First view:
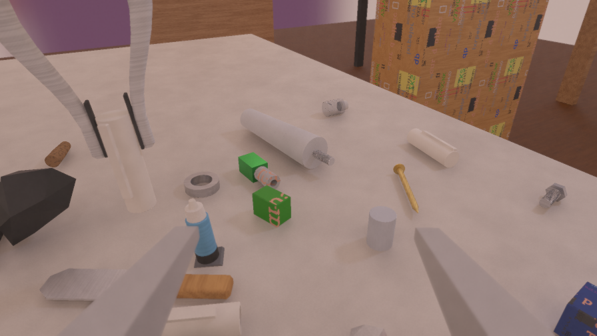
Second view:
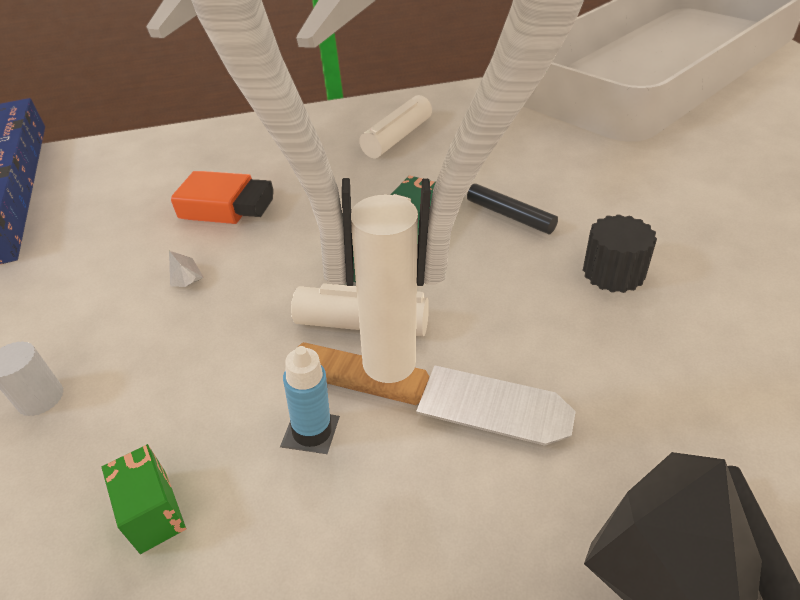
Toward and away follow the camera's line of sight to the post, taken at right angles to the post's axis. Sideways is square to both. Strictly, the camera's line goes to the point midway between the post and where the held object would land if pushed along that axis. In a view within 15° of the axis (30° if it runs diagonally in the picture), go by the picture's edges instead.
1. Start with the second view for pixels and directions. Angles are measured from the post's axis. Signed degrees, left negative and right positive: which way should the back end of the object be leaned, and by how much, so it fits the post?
+2°
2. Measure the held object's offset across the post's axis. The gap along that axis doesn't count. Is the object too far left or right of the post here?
right
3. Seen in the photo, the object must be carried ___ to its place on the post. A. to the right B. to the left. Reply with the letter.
B
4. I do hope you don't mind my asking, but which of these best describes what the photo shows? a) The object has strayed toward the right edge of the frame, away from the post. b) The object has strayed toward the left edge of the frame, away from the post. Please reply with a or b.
a
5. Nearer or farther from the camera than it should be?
nearer
